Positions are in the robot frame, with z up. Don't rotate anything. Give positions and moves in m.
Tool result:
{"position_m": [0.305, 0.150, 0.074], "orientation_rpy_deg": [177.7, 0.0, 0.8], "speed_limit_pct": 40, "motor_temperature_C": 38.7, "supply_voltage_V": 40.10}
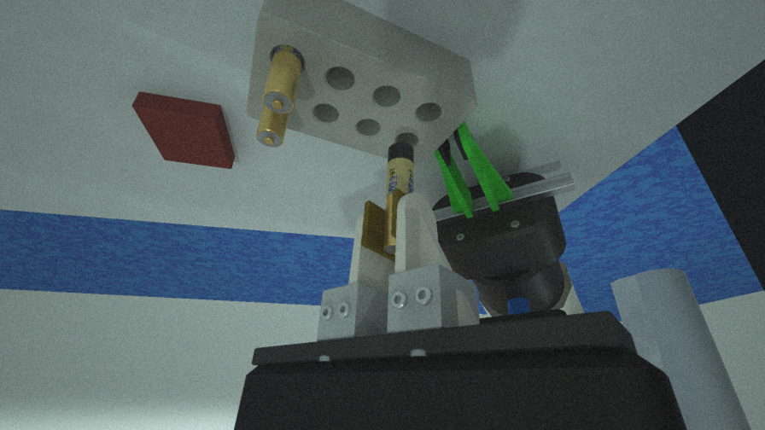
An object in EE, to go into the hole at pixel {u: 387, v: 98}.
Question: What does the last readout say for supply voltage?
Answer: 40.10 V

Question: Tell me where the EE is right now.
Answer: [0.305, 0.150, 0.074]
